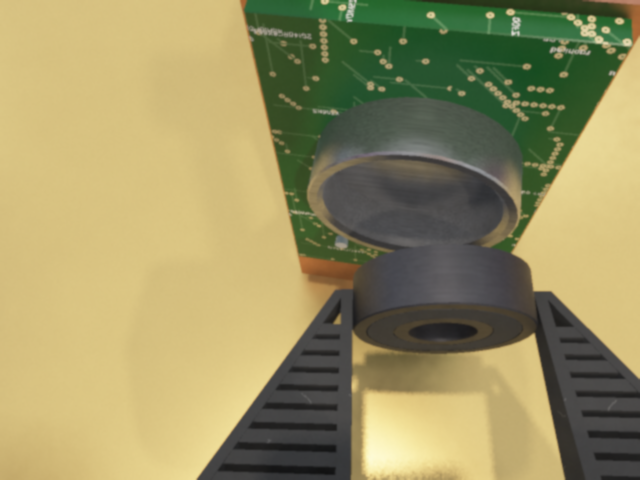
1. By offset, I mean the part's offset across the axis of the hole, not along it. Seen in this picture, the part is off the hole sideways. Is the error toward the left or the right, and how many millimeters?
Toward the right, 7.6 mm

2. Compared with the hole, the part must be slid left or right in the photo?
Left

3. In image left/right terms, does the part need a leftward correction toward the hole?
Yes

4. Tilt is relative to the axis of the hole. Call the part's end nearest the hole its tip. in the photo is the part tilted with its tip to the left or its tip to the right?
left

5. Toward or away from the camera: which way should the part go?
Toward the camera

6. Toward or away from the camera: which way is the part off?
Away from the camera
